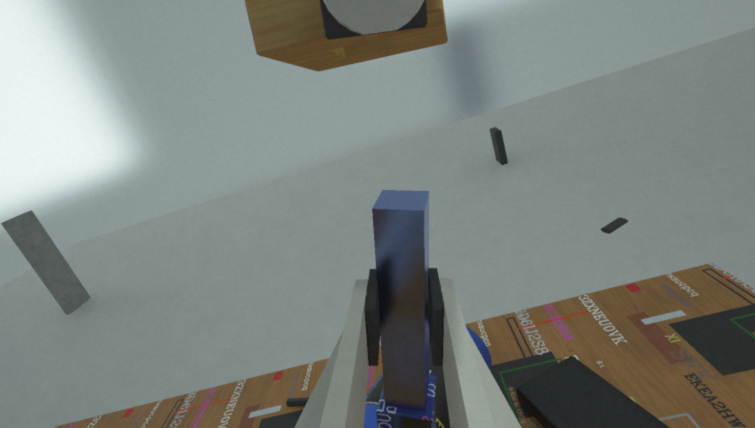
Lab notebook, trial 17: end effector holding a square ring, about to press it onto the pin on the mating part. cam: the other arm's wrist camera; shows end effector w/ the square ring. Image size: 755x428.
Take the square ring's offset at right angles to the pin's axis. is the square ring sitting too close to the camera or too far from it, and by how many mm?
too far from the camera, 4.0 mm

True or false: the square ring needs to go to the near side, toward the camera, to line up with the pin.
True

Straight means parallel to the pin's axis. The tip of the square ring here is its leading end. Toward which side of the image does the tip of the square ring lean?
Right

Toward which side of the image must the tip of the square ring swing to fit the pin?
Left

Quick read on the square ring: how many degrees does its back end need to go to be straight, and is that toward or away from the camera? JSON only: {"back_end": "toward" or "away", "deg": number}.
{"back_end": "toward", "deg": 12}

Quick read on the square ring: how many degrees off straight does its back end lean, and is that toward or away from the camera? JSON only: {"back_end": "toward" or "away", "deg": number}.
{"back_end": "away", "deg": 12}

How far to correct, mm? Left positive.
-6.4 mm

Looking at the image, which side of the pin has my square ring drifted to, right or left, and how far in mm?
Left, 6.4 mm

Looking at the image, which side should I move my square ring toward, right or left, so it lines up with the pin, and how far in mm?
Right, 6.4 mm
